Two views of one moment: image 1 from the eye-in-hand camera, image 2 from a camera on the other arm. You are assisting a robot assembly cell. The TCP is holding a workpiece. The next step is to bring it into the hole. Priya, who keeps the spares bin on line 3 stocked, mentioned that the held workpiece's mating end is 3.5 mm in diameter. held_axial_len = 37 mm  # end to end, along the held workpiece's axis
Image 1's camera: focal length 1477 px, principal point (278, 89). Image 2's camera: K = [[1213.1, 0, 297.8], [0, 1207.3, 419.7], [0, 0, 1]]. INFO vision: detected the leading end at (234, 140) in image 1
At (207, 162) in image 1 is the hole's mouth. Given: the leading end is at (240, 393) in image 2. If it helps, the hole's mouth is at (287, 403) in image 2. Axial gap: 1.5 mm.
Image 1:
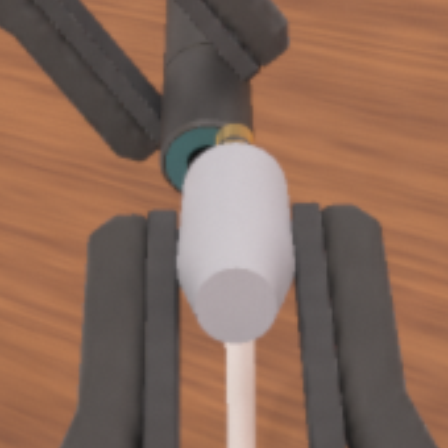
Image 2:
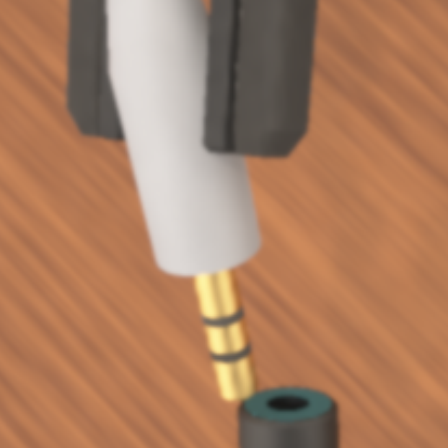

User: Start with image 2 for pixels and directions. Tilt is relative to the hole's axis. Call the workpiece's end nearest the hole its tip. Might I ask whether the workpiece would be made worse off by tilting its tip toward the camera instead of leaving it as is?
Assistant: No

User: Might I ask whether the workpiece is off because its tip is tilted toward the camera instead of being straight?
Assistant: No

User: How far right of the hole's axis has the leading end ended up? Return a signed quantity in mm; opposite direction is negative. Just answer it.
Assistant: -4

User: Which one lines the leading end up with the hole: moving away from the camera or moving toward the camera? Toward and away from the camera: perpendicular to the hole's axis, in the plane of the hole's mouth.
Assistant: away
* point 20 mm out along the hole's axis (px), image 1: (208, 294)
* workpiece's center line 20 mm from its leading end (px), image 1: (235, 218)
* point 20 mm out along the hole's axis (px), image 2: (282, 178)
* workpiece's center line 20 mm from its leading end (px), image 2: (193, 181)
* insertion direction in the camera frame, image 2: [0.02, 0.92, 0.39]
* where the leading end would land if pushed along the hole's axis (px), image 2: (241, 408)
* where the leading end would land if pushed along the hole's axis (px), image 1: (234, 131)

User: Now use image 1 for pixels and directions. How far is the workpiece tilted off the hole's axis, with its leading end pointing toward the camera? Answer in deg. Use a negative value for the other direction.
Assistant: -14

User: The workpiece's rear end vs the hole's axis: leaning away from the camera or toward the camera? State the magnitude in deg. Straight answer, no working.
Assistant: 14 deg toward
